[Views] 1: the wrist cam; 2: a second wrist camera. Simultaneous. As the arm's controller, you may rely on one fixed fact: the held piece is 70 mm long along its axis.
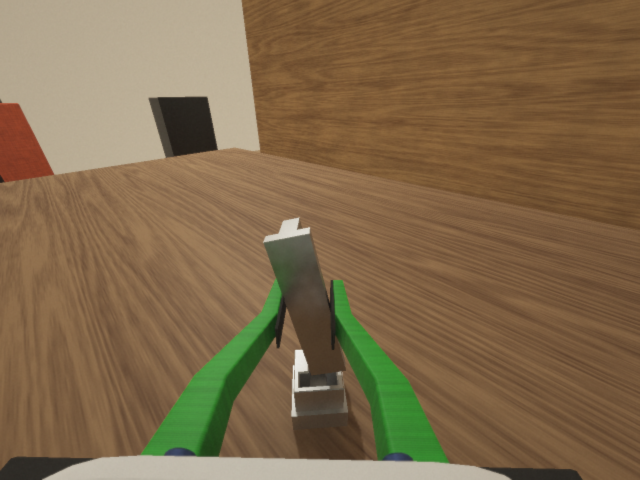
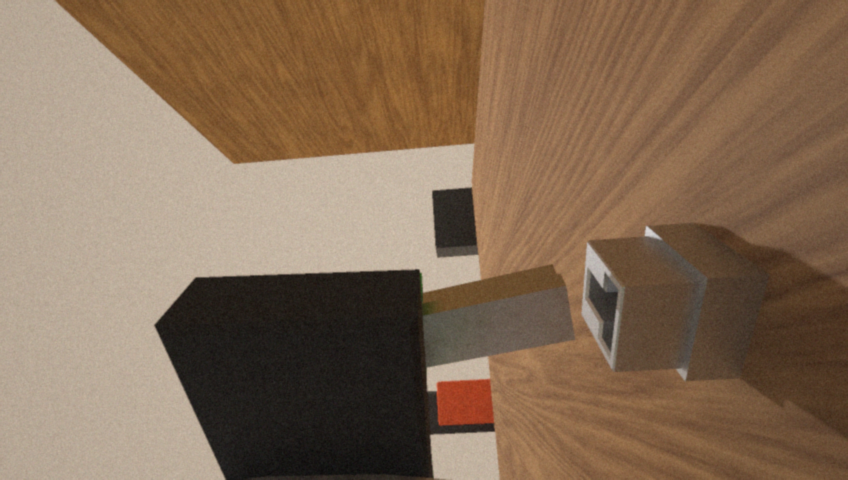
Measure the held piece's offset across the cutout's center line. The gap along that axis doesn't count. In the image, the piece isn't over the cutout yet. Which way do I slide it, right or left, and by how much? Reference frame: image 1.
Left, 5 mm
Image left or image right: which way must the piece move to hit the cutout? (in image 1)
Image left
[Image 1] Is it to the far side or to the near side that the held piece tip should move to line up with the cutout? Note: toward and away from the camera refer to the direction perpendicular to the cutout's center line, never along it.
Far side
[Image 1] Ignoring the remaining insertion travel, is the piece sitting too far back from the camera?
No.
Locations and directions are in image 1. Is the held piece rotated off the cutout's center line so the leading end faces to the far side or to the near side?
Near side
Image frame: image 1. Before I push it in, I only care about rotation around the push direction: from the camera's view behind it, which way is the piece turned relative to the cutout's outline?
Clockwise
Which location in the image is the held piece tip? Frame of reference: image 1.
(328, 358)
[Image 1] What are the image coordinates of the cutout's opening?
(317, 367)
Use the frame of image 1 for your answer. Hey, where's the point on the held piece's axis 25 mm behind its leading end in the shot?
(316, 319)
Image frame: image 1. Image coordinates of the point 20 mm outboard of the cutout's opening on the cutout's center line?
(316, 339)
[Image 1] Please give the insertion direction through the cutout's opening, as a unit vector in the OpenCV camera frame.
[0.02, 0.88, 0.48]
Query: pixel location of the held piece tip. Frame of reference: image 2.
(562, 292)
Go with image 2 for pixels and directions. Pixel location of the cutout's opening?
(598, 302)
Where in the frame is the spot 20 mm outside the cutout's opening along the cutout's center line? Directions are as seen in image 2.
(518, 307)
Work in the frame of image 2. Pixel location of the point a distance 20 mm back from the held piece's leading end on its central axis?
(480, 309)
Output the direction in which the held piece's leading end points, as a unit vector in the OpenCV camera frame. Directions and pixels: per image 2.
[0.96, -0.23, -0.17]
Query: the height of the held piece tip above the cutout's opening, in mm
10
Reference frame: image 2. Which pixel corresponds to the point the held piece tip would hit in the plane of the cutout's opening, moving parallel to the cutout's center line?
(604, 289)
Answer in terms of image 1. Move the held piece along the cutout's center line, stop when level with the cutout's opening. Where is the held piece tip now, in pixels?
(328, 371)
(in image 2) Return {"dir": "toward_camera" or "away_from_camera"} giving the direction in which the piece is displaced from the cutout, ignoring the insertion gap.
{"dir": "toward_camera"}
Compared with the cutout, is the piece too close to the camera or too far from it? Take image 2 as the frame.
Too close
